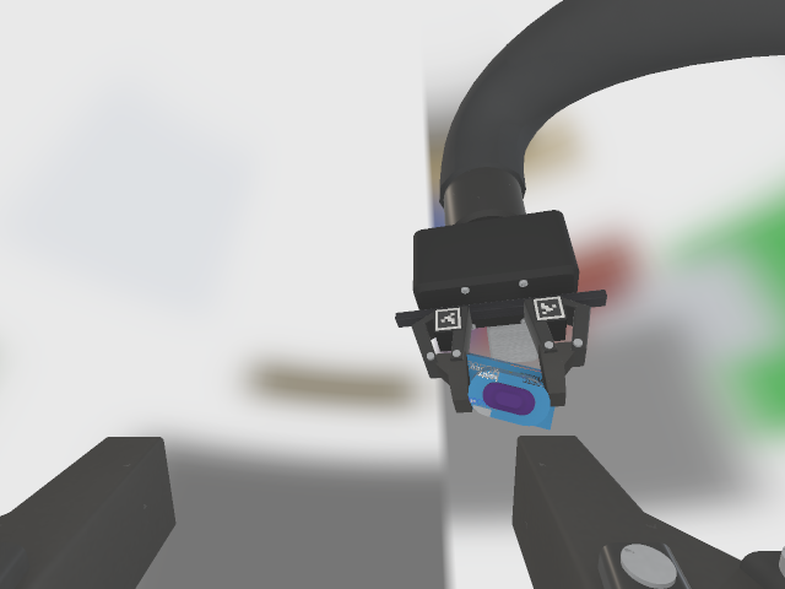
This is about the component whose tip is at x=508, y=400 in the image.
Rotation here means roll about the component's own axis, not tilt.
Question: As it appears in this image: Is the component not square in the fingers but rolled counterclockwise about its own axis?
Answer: No

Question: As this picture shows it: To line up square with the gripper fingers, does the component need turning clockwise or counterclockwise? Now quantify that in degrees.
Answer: 19 deg counterclockwise

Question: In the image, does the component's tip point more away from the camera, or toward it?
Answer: Toward

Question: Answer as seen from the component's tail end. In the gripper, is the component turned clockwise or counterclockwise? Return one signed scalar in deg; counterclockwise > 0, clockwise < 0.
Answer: 19

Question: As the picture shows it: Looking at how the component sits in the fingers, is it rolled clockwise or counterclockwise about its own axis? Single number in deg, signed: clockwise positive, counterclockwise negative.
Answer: 19
